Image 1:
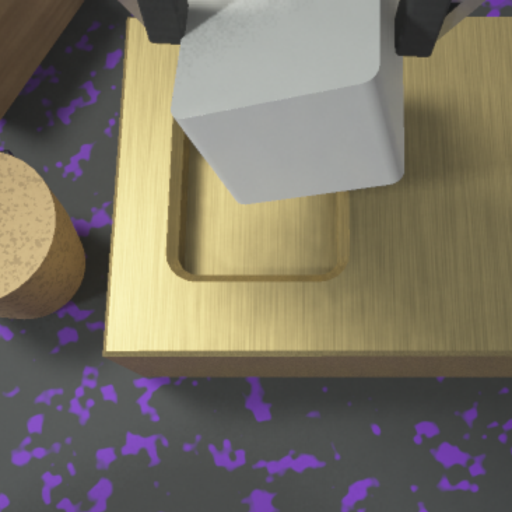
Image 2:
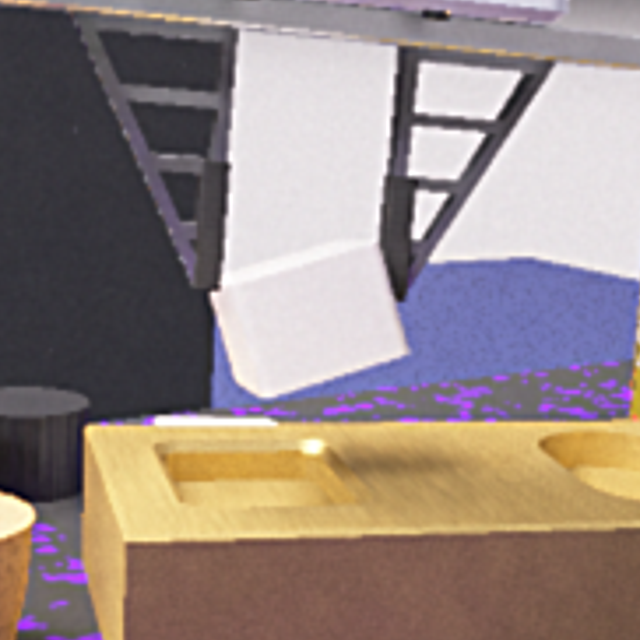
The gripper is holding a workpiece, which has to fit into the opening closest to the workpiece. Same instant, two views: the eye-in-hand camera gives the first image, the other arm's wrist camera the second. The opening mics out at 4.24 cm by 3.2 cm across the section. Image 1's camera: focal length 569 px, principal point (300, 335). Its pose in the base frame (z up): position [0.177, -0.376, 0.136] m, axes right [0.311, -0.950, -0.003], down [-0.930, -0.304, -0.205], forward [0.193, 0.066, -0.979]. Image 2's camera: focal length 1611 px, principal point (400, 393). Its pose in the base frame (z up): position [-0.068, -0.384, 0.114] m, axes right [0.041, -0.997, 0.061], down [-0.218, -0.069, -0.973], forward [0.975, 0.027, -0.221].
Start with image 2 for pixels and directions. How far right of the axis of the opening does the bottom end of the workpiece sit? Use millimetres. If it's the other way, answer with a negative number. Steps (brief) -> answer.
Bottom at (319, 367), opening at (258, 470)
Gap along the axis ≈ 19.4 mm
Pushed straight in, it lands at (314, 464)
Its miss has a component of 55.5 px right
Scale that way ≈ 5.21 px/mm
Offset = 55.5 / 5.21 = 10.7 mm
=> 10.7
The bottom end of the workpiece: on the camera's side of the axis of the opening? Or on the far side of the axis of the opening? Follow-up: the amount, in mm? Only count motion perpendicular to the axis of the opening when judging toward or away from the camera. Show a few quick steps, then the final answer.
Image 2: bottom at (319, 367), opening at (258, 470)
Image 1: bottom at (319, 97), opening at (259, 171)
Let g be the gap along the axis, d the offset away from image 2's camera, and s the offset to the right in image 2
s ≈ 10.6 mm
In image 2 it looks 20.2 mm out along the axis: 0.96 g + 0.27 d = 20.2
In image 1 it looks 10.6 mm out along the axis: 0.47 g + 0.82 d - 0.32 s = 10.6
Solving: g = 19.4 mm, d = 6.0 mm
=> 6.0 mm to the far side
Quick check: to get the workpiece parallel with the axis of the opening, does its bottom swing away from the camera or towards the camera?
away
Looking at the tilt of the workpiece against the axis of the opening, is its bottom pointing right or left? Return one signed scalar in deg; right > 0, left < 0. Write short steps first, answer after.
Bottom at (319, 367)
20 mm back along its center line: (289, 266)
If it were straight, that would be at (324, 263)
The difference has a component of 34.4 px left
At about 5.29 px/mm, that's 34.4 / 5.29 = 6.5 mm
Its upper end leans asin(6.5 / 20) = 19° that way, so its bottom points right
=> 19
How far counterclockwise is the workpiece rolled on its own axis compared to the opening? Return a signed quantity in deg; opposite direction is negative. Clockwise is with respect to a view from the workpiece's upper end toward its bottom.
-1
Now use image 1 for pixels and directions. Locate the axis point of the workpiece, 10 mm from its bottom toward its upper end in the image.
(301, 51)
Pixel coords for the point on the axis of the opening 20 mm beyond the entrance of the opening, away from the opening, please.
(250, 113)
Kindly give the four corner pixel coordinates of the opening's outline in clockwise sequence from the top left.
(184, 78), (337, 78), (339, 271), (175, 272)
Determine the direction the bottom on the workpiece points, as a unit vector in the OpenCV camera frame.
[0.30, 0.33, 0.89]
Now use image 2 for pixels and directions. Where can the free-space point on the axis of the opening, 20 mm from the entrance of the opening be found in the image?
(262, 367)
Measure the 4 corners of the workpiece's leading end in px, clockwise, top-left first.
(235, 380), (366, 339), (411, 352), (264, 399)
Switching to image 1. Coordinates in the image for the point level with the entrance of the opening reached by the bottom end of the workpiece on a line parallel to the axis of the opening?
(316, 155)
